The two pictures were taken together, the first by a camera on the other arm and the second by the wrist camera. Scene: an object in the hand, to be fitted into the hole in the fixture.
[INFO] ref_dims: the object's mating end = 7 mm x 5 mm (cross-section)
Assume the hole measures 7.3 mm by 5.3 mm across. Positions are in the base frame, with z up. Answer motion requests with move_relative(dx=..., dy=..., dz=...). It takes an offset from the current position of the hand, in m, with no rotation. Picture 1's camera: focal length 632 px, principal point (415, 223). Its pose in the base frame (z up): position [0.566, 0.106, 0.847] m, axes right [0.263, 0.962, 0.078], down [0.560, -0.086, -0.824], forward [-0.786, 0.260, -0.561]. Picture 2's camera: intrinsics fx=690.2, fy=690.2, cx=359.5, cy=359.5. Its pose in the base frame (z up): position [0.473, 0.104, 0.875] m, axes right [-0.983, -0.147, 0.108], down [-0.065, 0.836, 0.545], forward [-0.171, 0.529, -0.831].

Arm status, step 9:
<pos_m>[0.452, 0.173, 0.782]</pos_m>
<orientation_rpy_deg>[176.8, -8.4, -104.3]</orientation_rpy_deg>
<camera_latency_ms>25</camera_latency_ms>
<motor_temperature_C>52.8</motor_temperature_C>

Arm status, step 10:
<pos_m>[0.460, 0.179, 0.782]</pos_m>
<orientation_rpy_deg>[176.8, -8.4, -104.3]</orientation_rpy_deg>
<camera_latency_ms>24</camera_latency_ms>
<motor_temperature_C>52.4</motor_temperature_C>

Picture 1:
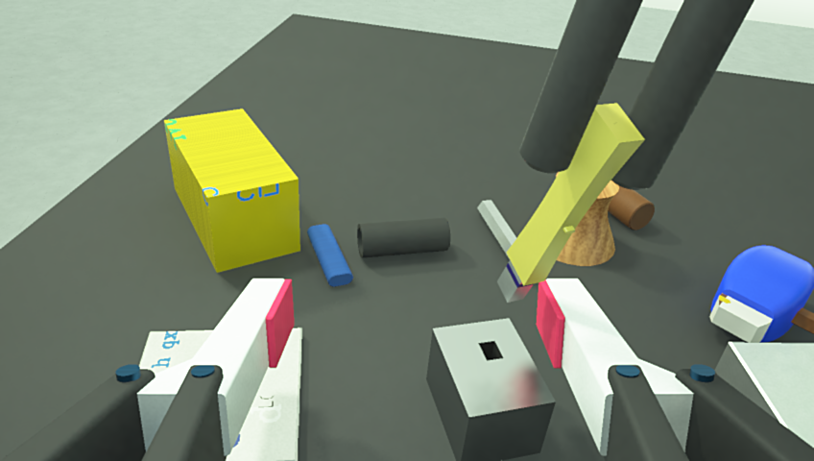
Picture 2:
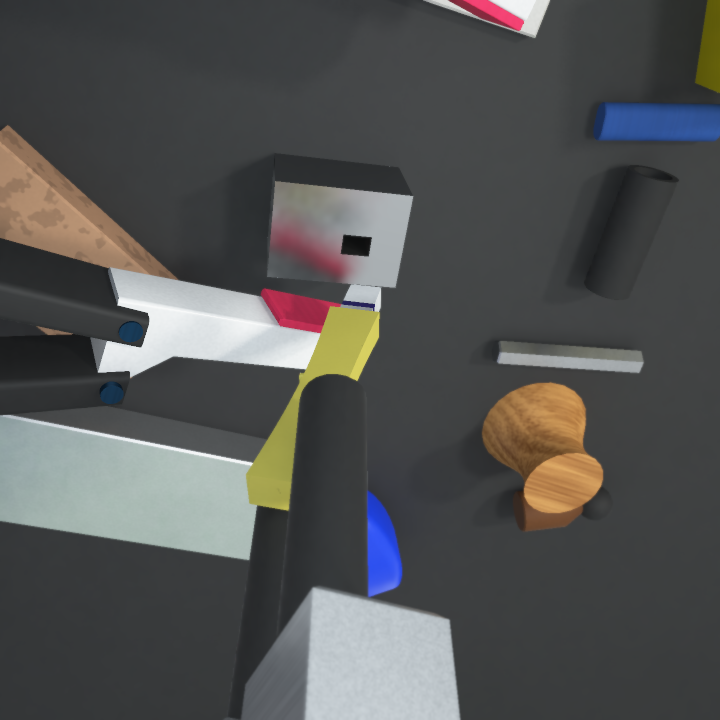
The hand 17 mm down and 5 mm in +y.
move_relative(dx=0.000, dy=0.005, dz=-0.017)
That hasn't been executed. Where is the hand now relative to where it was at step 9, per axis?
[0.008, 0.006, 0.000]
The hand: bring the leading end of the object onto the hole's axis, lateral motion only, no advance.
move_relative(dx=0.000, dy=-0.002, dz=0.000)
